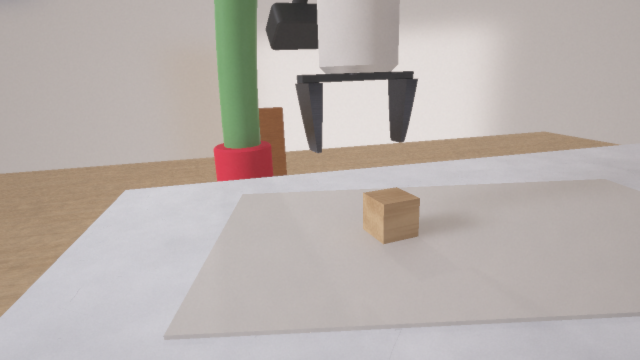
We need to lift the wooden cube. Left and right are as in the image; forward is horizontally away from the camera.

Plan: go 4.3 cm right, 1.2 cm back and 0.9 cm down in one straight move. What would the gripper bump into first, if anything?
Nothing
